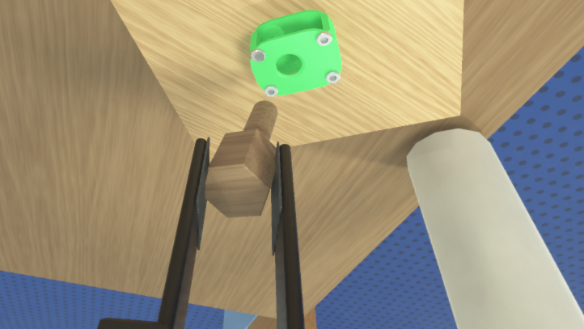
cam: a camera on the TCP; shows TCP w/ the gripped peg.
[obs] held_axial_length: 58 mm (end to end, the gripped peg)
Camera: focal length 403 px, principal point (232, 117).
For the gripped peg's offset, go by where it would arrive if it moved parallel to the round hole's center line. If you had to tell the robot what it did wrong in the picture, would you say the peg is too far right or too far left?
I'd say it's too far left.

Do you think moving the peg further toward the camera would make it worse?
No

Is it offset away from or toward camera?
Away

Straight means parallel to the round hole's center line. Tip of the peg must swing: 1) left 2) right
1

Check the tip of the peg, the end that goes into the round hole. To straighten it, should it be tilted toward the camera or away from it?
Toward the camera

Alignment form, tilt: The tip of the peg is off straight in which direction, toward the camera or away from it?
The tip is off straight by 14° away from the camera.

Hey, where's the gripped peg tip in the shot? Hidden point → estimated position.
(265, 111)

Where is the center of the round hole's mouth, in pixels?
(288, 66)

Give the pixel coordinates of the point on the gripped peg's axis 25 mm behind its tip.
(254, 140)

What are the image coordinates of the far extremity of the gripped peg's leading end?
(265, 122)

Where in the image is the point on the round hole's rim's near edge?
(289, 55)

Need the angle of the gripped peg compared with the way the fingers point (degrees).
13

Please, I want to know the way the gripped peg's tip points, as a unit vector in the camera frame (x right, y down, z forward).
[0.24, -0.48, 0.84]

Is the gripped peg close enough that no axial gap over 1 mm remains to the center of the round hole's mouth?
No

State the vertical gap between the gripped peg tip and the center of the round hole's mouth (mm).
22.6

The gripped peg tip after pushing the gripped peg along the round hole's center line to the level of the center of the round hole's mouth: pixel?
(265, 81)

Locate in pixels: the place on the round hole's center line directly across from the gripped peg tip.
(290, 96)
